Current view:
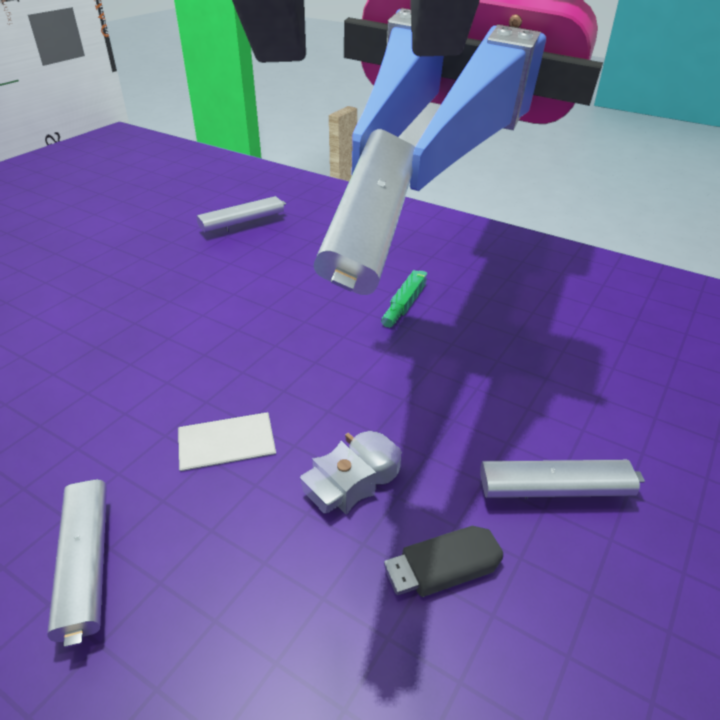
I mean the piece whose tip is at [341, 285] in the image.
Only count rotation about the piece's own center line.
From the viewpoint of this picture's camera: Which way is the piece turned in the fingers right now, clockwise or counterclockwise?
Clockwise
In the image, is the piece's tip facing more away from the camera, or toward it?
Toward
